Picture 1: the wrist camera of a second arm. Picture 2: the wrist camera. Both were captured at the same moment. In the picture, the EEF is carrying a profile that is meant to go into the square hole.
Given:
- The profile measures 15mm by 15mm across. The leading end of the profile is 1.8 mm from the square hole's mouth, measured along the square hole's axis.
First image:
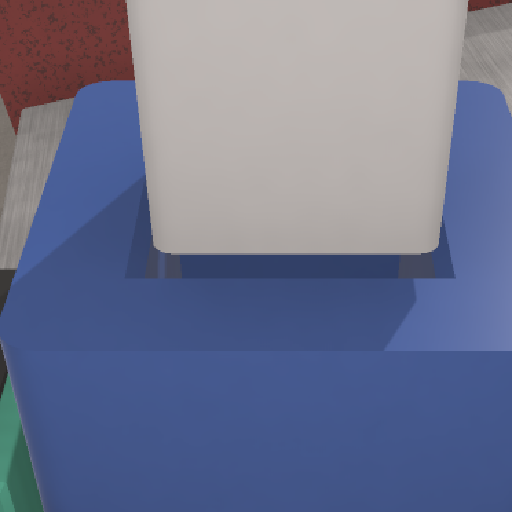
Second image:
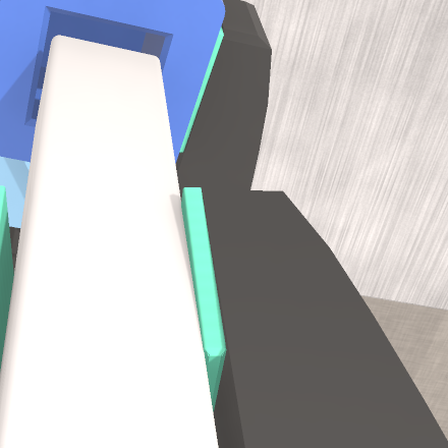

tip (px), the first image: (295, 177)
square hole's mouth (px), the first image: (289, 191)
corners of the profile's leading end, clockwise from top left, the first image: (175, 115), (414, 114), (441, 253), (151, 253)
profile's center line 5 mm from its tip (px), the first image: (295, 95)
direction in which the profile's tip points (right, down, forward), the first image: [0.00, 0.73, 0.69]
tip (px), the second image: (95, 97)
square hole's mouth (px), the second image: (95, 81)
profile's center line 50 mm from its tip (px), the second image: (92, 344)
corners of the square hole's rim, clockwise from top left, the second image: (50, 13), (165, 38), (136, 142), (30, 121)
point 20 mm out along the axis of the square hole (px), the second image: (95, 151)
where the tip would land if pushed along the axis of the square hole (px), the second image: (95, 91)
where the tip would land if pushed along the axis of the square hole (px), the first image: (295, 204)

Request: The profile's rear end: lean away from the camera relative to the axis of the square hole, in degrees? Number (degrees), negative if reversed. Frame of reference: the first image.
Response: -0.3

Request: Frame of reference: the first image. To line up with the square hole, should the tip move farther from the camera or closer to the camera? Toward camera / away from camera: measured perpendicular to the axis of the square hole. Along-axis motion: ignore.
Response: farther

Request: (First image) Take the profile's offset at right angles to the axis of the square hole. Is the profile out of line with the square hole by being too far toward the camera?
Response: Yes

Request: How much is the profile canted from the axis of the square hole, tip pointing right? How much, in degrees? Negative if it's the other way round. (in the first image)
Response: 0.0

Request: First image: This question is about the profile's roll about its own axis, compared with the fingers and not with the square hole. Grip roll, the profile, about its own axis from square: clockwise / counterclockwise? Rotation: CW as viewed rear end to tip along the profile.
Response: clockwise
